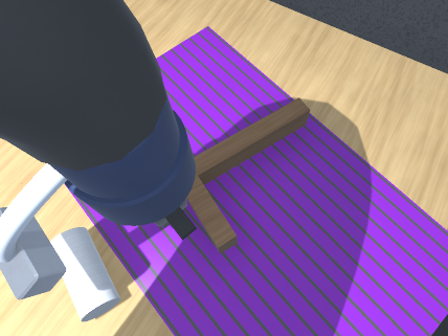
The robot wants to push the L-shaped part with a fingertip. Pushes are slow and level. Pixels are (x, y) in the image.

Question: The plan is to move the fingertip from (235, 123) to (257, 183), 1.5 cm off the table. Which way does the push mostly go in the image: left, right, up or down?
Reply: down

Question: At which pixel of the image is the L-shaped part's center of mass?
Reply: (233, 165)

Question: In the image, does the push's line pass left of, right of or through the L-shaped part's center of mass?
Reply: Right of it

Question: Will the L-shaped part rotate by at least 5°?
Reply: Yes
